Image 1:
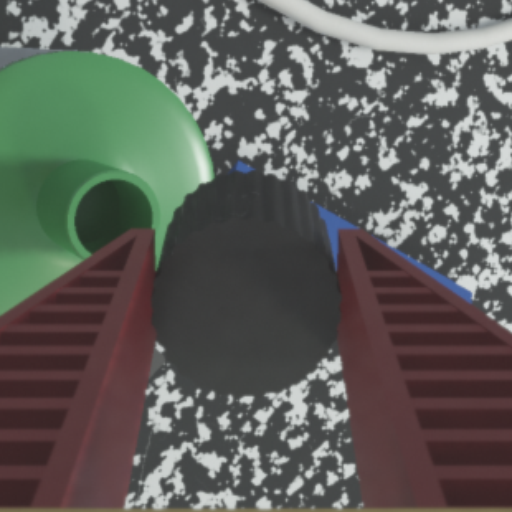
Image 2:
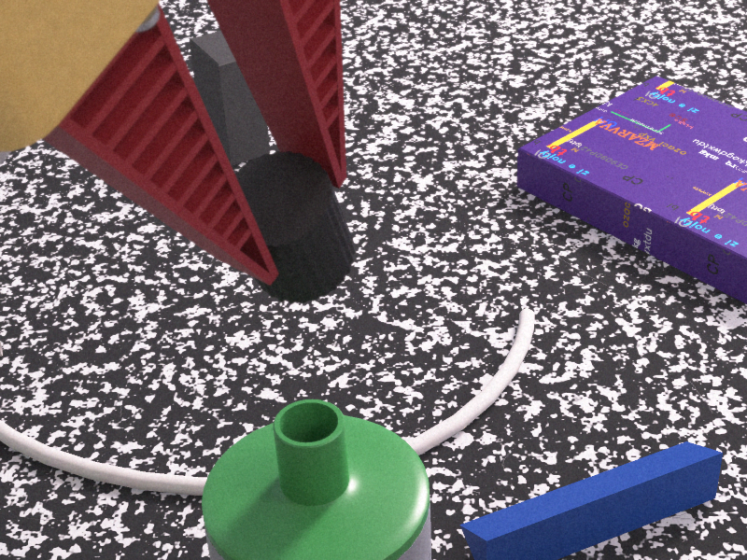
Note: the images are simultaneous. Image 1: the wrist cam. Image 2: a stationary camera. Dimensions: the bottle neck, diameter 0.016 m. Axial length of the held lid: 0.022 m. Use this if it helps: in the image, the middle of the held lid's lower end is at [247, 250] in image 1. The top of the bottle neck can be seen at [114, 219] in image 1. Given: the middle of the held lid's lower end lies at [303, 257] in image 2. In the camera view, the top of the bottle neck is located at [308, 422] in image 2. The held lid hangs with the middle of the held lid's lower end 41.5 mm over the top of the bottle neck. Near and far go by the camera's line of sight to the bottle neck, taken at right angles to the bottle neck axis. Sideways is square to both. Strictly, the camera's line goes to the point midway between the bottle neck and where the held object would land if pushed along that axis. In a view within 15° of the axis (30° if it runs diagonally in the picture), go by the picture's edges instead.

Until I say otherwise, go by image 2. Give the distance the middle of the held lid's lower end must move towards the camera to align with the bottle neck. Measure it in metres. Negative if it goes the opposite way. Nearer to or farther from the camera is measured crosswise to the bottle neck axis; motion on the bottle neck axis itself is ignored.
0.005

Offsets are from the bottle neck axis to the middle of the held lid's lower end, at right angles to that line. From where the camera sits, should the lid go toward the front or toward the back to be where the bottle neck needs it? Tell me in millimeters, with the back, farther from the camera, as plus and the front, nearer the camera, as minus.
-5 mm

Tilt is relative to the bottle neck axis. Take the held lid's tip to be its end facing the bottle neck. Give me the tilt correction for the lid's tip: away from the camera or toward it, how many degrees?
Toward the camera, 23°

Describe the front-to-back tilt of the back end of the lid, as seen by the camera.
Leaning toward the camera

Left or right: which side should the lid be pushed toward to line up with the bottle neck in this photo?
left

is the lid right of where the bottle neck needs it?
yes

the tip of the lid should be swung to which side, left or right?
left
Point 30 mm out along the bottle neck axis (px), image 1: [181, 250]
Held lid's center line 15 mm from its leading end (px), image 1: [246, 288]
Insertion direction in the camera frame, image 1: [-0.41, -0.12, 0.90]
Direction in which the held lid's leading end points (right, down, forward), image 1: [0.00, -0.26, 0.97]
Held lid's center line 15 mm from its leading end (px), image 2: [285, 218]
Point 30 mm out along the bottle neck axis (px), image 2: [298, 315]
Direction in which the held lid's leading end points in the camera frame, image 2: [0.19, 0.49, 0.85]
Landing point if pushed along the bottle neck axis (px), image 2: [317, 407]
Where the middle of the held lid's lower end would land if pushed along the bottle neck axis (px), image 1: [142, 209]

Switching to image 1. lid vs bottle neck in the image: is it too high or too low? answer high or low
high

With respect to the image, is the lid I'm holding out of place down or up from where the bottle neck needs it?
up
